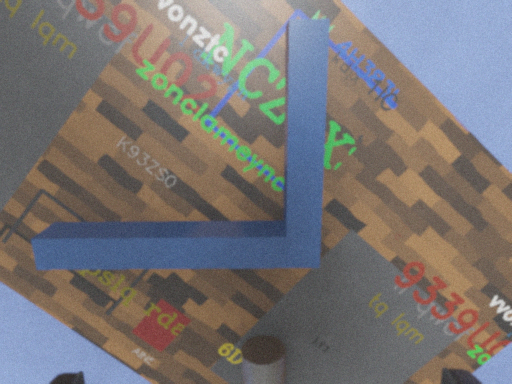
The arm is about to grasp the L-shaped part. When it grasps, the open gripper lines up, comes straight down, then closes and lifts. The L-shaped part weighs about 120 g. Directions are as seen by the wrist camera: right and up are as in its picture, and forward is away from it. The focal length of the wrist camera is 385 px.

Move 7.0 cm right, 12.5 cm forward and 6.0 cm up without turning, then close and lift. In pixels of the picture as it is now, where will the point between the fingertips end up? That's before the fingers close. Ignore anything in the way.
(385, 158)

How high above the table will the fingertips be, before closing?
1.5 cm

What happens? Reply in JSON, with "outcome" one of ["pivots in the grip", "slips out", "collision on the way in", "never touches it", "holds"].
{"outcome": "collision on the way in"}
